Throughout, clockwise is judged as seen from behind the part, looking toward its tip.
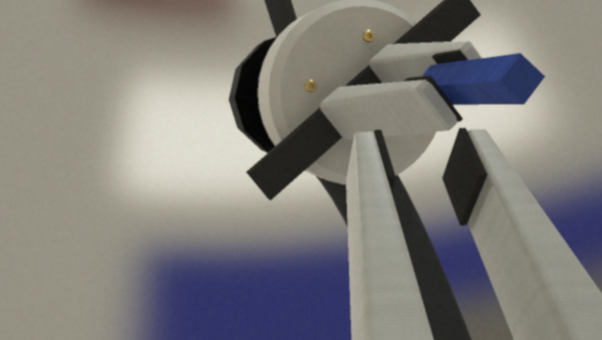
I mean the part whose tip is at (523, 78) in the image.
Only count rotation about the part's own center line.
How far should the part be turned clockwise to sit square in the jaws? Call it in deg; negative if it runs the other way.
-11
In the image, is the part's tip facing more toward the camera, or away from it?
toward
